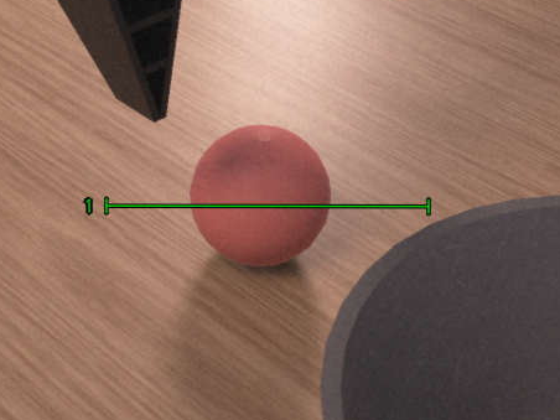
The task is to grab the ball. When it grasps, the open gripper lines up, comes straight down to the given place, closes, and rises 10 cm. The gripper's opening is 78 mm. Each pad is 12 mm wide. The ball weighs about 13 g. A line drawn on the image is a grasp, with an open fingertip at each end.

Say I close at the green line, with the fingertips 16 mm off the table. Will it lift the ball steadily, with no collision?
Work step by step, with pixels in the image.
Open fingertips: (106, 205) and (428, 206)
Way in: clear.
The fingers overlap it by 18 mm from their tips.
Width at the pads: 34 mm
Once gripped, the pads press on it head-on.
Weight: about 13 g
Center of mass: (260, 195), 4 mm horizontally from the middle of where it's gripped
The pads can hold that.
Answer: Yes
